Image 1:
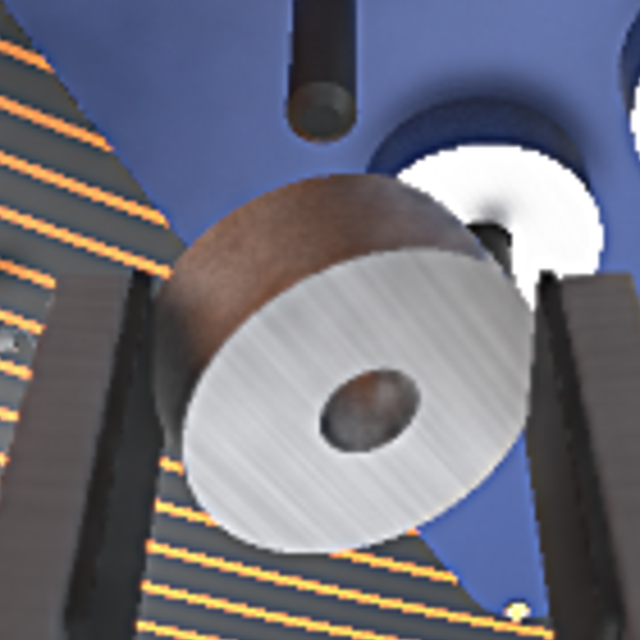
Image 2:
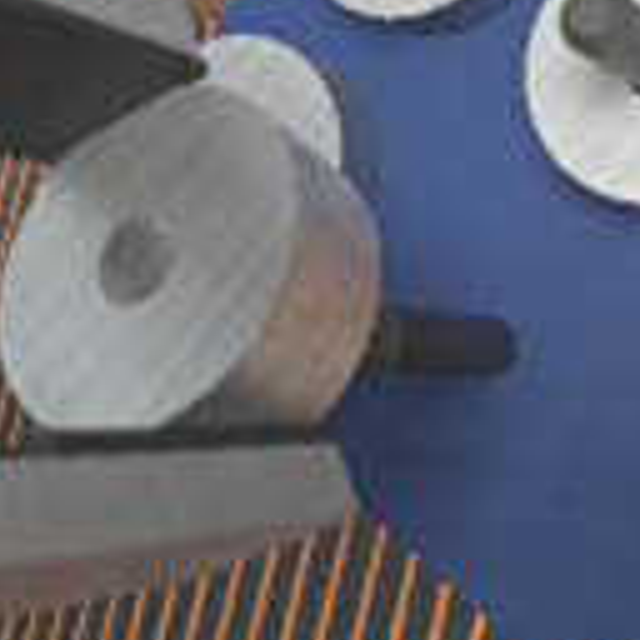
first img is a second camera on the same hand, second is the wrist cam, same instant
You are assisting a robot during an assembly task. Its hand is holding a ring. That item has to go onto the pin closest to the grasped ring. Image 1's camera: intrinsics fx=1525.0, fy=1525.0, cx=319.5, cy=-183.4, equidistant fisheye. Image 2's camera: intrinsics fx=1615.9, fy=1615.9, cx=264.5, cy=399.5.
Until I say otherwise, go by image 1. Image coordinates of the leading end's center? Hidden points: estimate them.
(316,326)
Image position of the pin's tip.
(321,121)
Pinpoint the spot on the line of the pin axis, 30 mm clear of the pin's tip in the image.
(317,281)
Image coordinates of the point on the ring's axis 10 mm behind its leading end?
(356,390)
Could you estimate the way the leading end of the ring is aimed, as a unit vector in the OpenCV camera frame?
[-0.35, -0.29, 0.89]
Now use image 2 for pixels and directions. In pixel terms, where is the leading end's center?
(229,314)
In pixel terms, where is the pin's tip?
(364,336)
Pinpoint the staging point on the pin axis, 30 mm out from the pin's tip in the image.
(226,325)
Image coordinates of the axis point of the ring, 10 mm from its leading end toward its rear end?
(161,271)
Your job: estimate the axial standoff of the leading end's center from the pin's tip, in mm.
33.7
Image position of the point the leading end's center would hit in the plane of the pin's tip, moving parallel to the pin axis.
(383,328)
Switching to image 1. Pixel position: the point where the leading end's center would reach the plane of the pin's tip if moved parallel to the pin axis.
(320,141)
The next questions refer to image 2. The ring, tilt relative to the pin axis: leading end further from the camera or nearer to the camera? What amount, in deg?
10° nearer
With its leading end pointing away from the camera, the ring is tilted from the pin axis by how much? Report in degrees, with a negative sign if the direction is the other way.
-10
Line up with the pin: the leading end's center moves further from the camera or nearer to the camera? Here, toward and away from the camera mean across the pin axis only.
Further
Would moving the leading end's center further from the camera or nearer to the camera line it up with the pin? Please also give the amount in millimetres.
2.3 mm further
